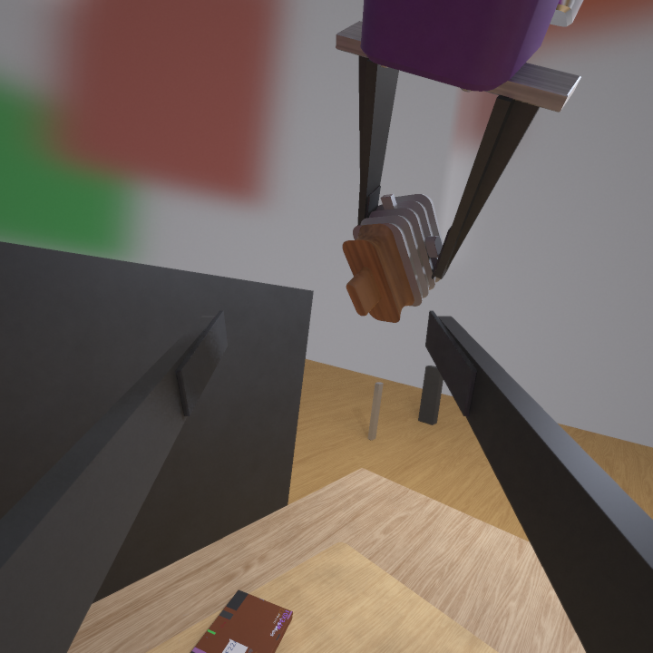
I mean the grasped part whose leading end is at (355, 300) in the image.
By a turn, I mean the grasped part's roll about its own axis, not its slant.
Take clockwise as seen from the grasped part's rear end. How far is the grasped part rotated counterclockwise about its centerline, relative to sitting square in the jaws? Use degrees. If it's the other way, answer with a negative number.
-31

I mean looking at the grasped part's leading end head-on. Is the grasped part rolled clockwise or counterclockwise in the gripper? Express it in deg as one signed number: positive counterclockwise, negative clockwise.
31
